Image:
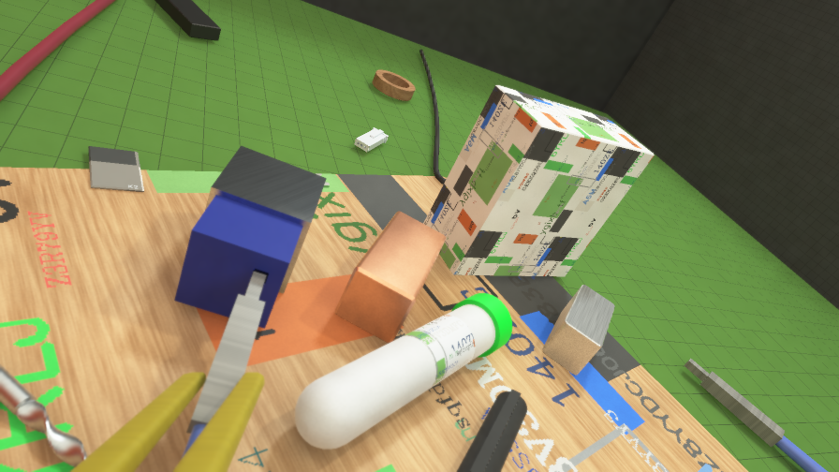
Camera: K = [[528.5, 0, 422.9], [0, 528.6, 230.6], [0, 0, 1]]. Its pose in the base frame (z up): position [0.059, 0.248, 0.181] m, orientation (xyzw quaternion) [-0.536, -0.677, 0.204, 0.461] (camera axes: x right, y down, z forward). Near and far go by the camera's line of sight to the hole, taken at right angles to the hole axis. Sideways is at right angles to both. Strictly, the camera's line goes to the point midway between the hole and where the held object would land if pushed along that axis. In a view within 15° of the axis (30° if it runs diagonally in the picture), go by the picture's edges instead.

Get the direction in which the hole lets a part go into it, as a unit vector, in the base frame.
[-1.00, 0.00, 0.00]
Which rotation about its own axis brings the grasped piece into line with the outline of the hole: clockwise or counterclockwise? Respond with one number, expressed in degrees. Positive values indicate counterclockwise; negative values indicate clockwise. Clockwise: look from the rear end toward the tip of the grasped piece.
2
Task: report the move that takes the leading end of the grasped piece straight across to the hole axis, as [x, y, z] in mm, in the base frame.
[0.0, 0.3, 0.0]
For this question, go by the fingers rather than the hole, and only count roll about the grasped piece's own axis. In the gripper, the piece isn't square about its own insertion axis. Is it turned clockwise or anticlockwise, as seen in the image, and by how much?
clockwise, 26°
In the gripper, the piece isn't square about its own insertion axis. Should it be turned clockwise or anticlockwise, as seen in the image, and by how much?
anticlockwise, 26°
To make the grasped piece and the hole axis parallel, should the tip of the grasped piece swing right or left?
right
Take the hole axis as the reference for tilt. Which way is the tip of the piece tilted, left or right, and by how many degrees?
Left, 4 degrees
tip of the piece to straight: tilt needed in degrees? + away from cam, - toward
+9°
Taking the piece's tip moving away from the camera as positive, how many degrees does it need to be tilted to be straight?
9°
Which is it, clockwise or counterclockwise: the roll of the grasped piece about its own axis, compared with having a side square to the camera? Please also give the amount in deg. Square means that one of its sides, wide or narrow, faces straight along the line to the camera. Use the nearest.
clockwise, 2°
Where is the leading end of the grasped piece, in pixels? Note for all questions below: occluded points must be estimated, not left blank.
(258, 277)
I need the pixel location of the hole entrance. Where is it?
(259, 276)
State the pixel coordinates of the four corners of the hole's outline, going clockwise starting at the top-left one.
(254, 268), (268, 273), (264, 283), (250, 279)
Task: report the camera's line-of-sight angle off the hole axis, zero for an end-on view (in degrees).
41°
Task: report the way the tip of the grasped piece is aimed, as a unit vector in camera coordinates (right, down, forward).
[0.01, -0.67, 0.74]
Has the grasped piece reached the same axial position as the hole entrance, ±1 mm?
yes
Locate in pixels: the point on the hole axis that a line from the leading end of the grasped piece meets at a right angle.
(259, 277)
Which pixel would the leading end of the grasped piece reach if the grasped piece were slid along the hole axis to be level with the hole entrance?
(258, 276)
